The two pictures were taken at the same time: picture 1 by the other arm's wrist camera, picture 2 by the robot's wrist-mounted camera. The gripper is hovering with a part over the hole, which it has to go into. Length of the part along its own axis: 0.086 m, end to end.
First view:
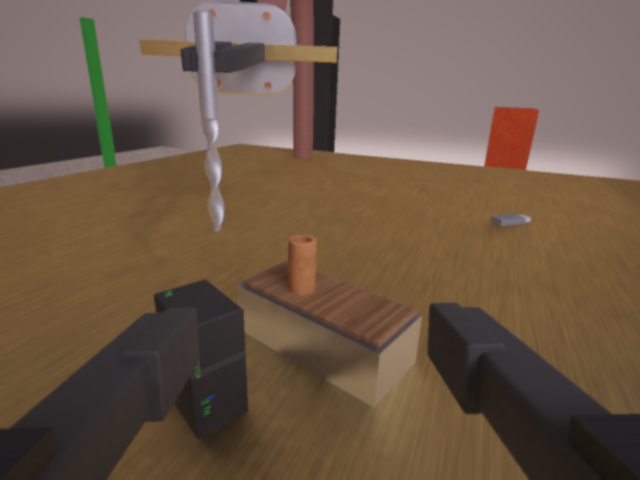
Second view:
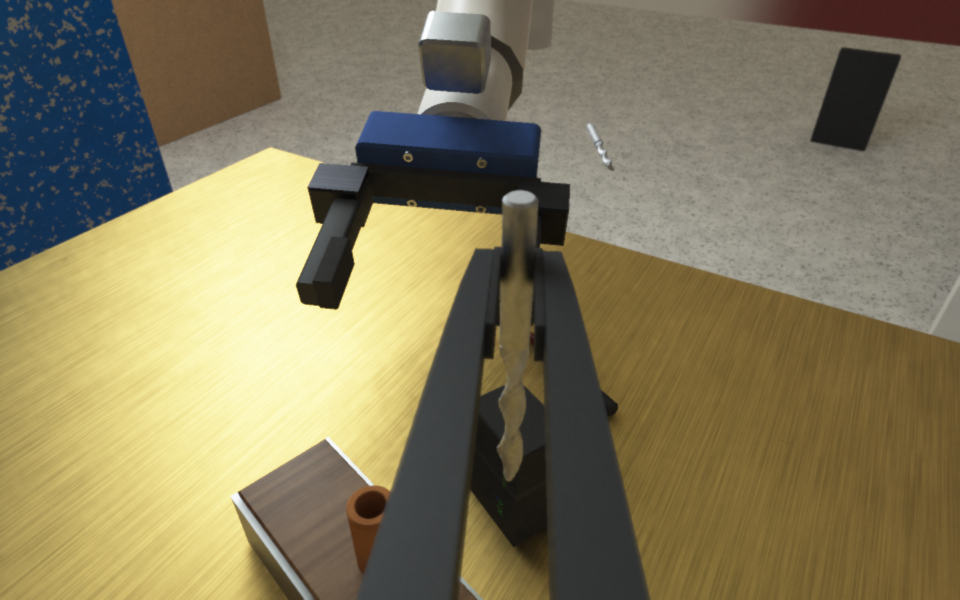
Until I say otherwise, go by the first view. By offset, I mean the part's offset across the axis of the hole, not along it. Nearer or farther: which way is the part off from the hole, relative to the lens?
Nearer

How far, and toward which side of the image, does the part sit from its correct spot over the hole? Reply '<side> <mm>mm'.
left 39mm

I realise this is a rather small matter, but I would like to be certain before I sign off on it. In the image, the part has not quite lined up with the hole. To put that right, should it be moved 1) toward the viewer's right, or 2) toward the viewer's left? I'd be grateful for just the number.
1

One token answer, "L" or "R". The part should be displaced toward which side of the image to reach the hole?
R
